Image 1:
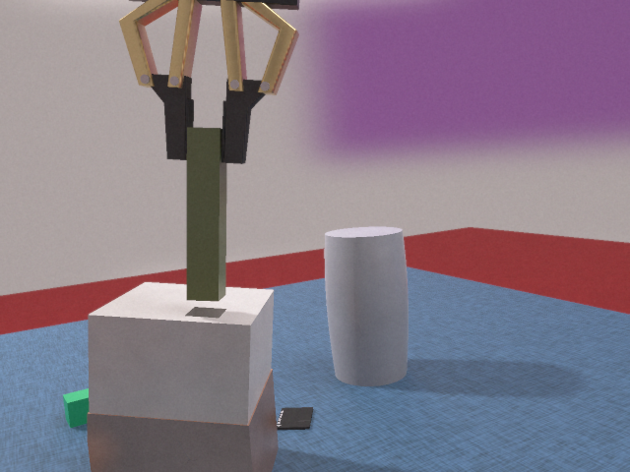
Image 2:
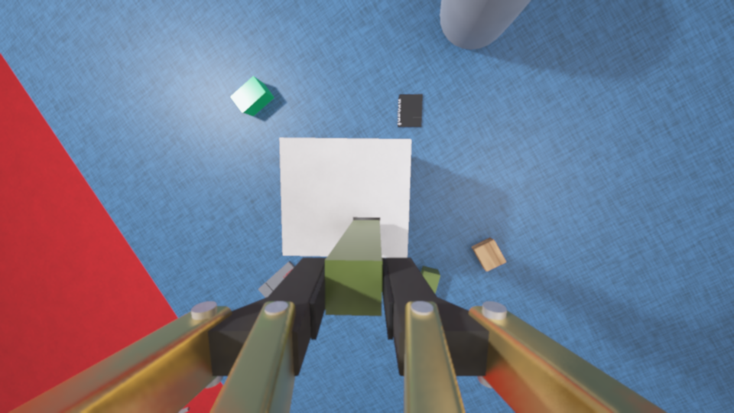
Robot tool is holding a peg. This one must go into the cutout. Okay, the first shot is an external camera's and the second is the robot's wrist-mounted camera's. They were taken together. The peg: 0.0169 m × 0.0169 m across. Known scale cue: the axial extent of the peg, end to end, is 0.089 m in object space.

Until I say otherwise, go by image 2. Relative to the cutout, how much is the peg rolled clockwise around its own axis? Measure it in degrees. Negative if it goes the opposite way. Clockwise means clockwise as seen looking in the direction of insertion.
-1
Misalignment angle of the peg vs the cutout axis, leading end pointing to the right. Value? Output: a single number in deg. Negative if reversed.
1
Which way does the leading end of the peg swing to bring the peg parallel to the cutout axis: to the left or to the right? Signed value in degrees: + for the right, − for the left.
-1
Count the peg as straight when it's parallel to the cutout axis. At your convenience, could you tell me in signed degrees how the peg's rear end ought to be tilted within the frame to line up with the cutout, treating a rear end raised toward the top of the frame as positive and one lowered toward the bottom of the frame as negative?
-3°
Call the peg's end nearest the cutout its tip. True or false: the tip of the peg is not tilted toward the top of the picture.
True
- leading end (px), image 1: [206, 297]
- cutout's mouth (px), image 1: [206, 312]
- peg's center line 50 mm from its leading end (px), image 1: [207, 203]
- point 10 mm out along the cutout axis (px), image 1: [206, 294]
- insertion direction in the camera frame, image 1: [-0.05, 0.99, 0.14]
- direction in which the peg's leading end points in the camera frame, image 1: [-0.02, 1.00, 0.09]
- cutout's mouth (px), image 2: [366, 230]
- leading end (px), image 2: [366, 233]
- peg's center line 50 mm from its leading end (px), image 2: [361, 254]
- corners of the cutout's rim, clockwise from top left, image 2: [353, 216], [380, 217], [380, 244], [352, 243]
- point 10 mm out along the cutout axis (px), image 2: [366, 234]
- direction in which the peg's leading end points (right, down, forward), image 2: [0.04, -0.08, 1.00]
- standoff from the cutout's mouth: 8.1 mm
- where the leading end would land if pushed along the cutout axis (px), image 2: [366, 230]
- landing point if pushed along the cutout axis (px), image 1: [206, 312]
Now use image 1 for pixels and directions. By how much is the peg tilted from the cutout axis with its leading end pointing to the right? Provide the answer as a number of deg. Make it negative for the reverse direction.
1
